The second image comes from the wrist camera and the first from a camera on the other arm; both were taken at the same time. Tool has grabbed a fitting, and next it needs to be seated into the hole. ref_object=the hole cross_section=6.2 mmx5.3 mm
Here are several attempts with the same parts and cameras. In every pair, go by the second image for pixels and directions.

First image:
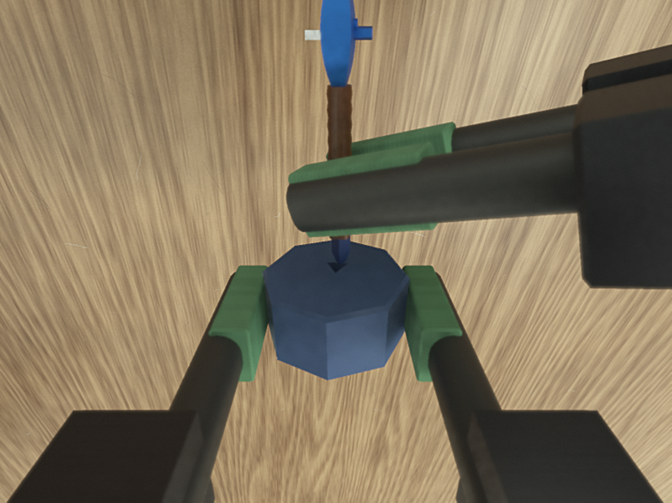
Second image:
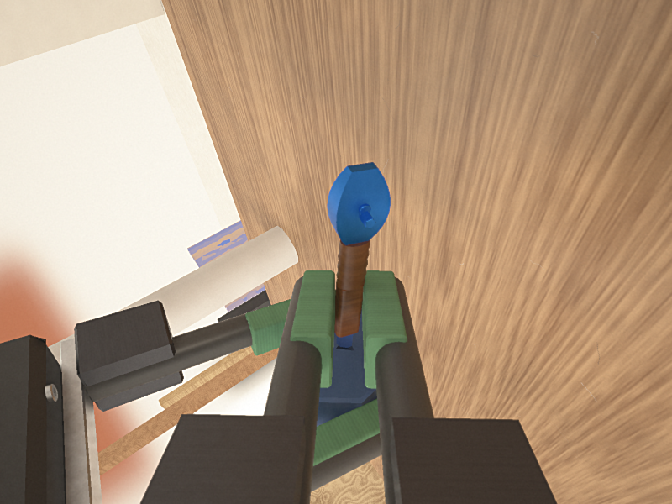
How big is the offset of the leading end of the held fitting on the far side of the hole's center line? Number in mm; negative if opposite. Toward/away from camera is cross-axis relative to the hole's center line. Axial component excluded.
-1.4
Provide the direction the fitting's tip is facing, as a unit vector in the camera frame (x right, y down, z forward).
[-0.05, 0.75, 0.66]
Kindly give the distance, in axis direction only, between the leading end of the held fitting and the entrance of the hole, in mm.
1.8 mm

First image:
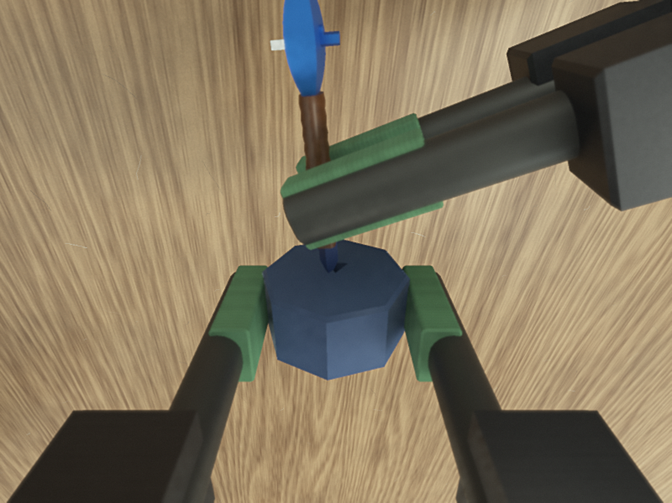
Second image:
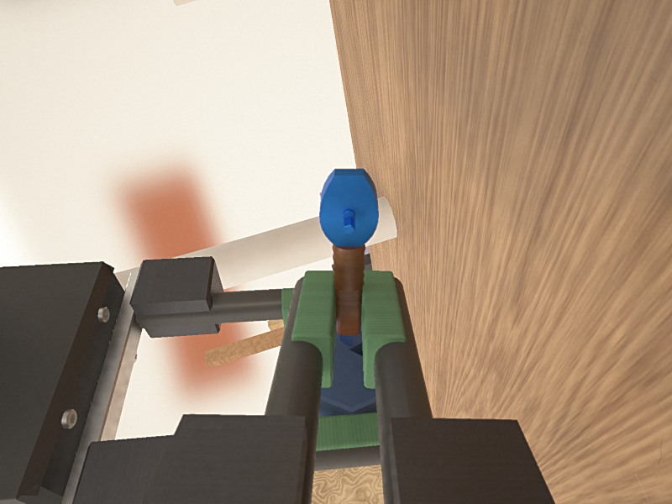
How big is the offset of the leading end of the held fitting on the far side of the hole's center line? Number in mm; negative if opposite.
+1.6
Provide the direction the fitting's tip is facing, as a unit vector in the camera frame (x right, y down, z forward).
[0.02, 0.72, 0.69]
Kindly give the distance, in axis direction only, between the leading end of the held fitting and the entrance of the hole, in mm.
0.7 mm

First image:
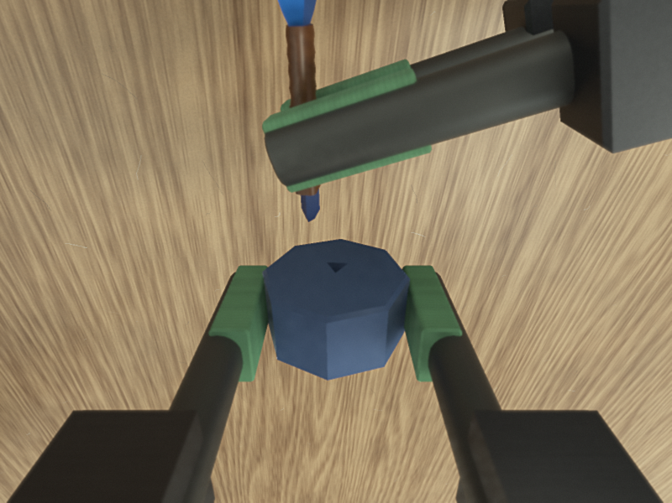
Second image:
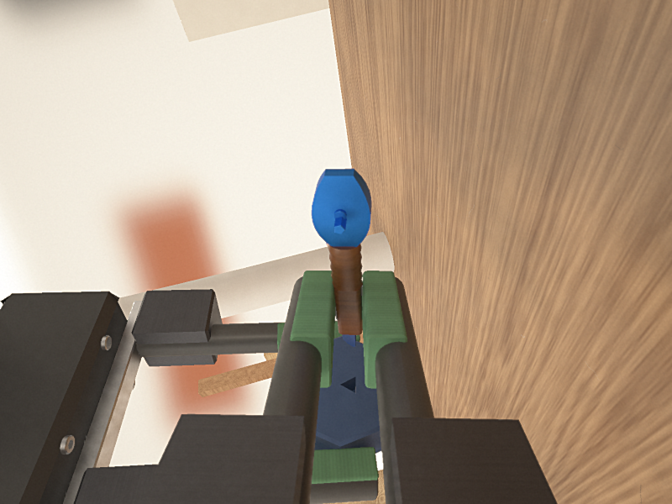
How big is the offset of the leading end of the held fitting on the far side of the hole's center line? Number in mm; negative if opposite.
+7.1
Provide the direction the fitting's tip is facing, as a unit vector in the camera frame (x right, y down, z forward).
[0.07, 0.72, 0.69]
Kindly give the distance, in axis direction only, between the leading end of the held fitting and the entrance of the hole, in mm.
13.7 mm

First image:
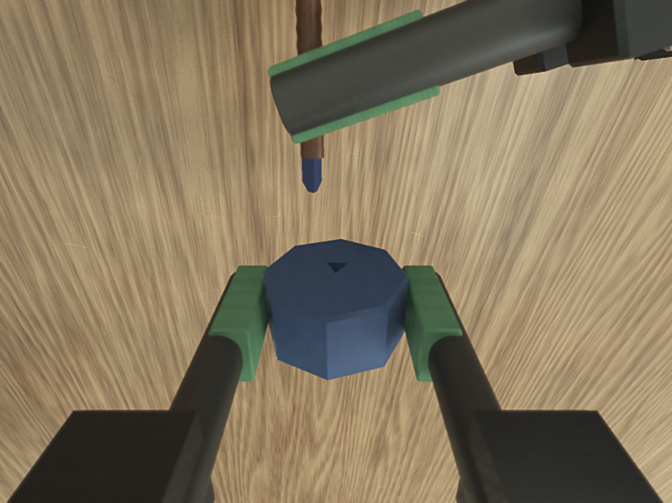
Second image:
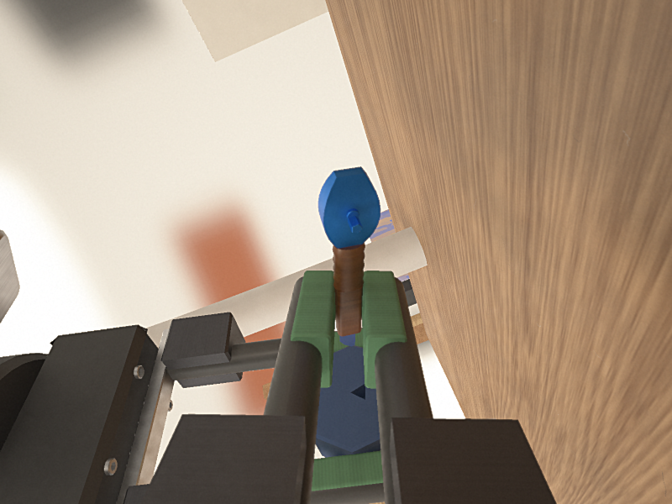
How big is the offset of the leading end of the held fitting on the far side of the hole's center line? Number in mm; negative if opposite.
+5.7
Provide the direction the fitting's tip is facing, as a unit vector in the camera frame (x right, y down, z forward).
[0.02, 0.72, 0.69]
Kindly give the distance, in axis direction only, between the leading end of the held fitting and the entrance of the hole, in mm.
21.9 mm

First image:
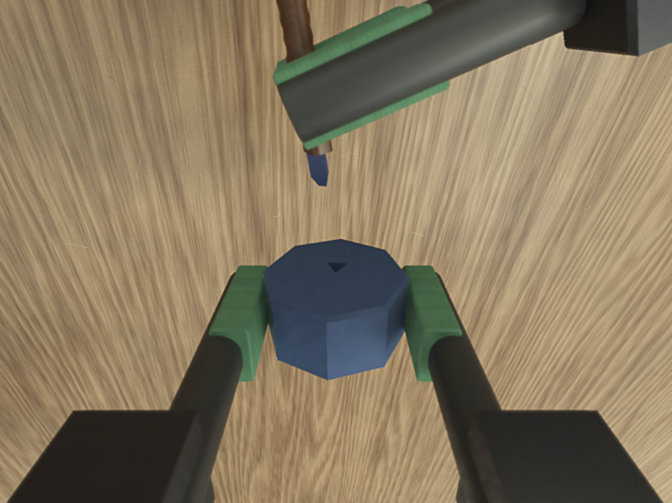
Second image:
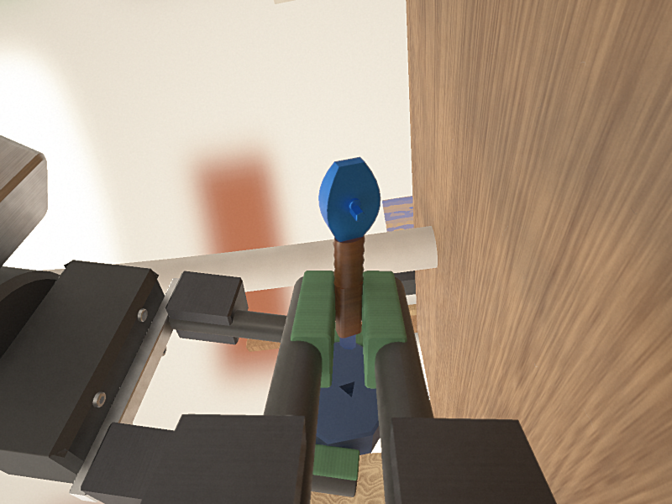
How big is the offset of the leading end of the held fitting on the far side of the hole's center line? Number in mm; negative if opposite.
+3.0
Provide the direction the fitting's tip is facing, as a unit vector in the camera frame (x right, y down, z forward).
[0.01, 0.78, 0.63]
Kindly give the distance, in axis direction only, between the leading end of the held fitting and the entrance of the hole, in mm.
23.8 mm
